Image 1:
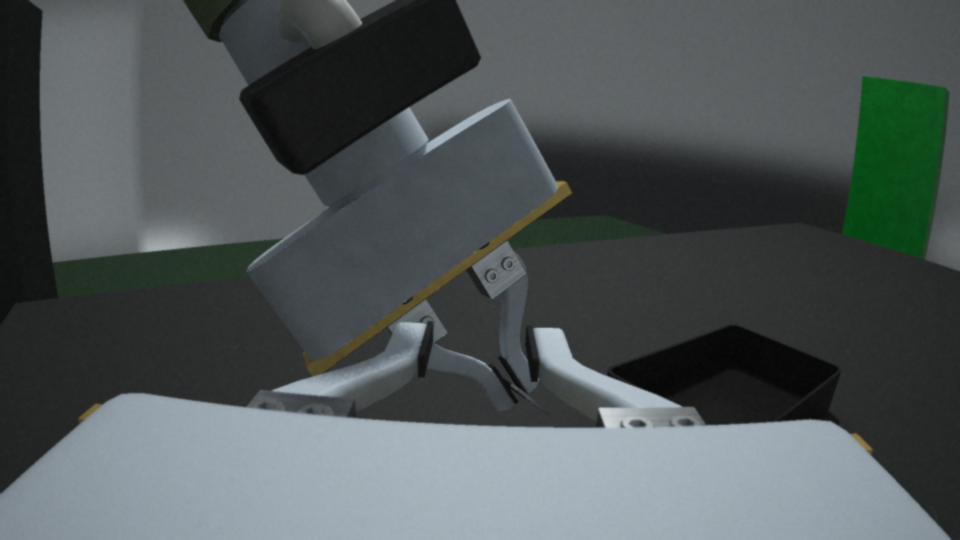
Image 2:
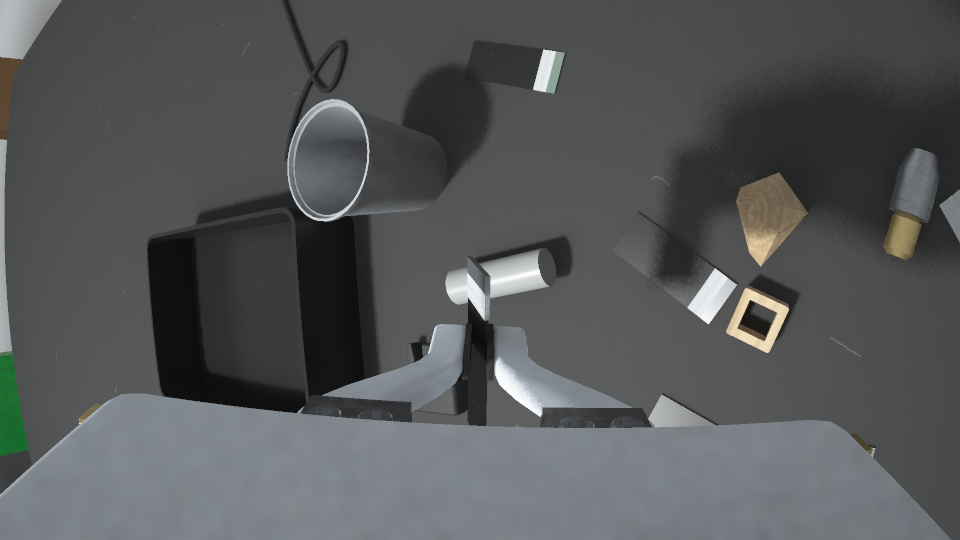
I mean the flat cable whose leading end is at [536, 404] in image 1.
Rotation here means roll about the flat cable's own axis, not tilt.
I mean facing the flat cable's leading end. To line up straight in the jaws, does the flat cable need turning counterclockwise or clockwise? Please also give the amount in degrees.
clockwise, 14°

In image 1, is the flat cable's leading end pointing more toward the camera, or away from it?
toward

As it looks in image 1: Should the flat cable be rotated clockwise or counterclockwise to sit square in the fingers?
clockwise
